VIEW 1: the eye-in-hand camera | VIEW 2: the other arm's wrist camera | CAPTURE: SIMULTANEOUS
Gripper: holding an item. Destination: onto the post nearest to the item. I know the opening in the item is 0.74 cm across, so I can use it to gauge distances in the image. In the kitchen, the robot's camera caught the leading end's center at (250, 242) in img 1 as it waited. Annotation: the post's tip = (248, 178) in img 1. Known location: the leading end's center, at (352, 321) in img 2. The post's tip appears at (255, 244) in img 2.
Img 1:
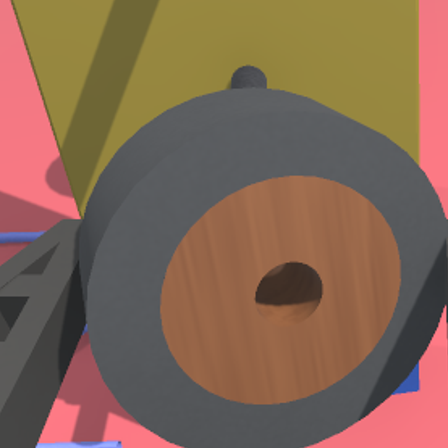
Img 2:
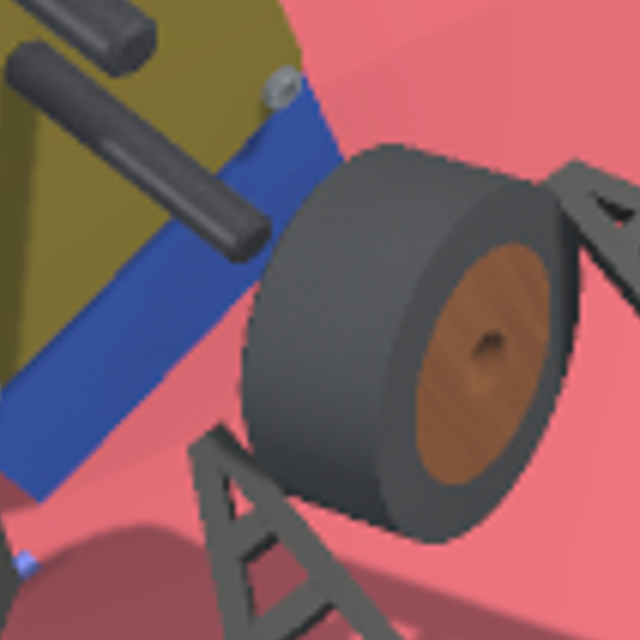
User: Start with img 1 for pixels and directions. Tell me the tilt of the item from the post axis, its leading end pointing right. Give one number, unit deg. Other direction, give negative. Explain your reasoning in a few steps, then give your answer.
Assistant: Leading end at (250, 242)
10 mm back along its center line: (272, 272)
If it were straight, that would be at (250, 294)
The difference has a component of 22.0 px right
At about 8.99 px/mm, that's 22.0 / 8.99 = 2.4 mm
Its tail end leans asin(2.4 / 10) = 14° that way, so its leading end points left
Answer: -14

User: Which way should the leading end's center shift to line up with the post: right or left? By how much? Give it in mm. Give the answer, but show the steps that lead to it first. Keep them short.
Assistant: Leading end at (250, 242), post at (248, 178)
Gap along the axis ≈ 13.2 mm
Pushed straight on, it lands at (250, 188)
Its miss has a component of 2.9 px right
Scale that way ≈ 7.32 px/mm
Offset = 2.9 / 7.32 = 0.4 mm
Answer: left, 0.4 mm

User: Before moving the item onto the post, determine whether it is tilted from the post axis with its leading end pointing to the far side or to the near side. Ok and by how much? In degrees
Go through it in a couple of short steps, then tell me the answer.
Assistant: Leading end at (250, 242)
10 mm back along its center line: (272, 272)
If it were straight, that would be at (250, 294)
The difference has a component of 17.9 px to the near side
At about 6.89 px/mm, that's 17.9 / 6.89 = 2.6 mm
Its tail end leans asin(2.6 / 10) = 15° that way, so its leading end points to the far side
Answer: far side, 15 degrees

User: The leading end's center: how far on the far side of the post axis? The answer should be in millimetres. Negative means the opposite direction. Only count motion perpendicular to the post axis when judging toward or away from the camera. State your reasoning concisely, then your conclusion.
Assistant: Img 1: leading end at (250, 242), post at (248, 178)
Img 2: leading end at (352, 321), post at (255, 244)
Let g be the gap along the axis, d the offset away from img 1's camera, and s the offset to the right in img 1
s ≈ 0.4 mm
In img 1 it looks 8.1 mm out along the axis: 0.51 g + 0.86 d = 8.1
In img 2 it looks 12.7 mm out along the axis: 0.91 g + 0.4 d + 0.12 s = 12.7
Solving: g = 13.2 mm, d = 1.6 mm
Answer: 1.6
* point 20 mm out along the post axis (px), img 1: (247, 265)
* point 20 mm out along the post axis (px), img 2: (396, 355)
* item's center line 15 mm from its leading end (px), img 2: (474, 360)
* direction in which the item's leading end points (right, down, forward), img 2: [-0.91, -0.29, 0.31]
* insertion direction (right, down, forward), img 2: [-0.78, -0.60, 0.18]
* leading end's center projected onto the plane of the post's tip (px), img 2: (260, 249)

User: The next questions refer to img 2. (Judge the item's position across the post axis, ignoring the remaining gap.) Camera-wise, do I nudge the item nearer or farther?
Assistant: nearer

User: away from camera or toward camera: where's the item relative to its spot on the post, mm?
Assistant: away from camera, 1.7 mm

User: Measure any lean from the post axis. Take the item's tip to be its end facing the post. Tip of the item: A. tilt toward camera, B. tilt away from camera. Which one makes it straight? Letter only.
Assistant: A

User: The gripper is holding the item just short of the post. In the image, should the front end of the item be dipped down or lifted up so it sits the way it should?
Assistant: up

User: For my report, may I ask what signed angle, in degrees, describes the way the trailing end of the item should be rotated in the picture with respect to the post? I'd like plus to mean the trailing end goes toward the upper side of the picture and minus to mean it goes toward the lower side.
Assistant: -18°
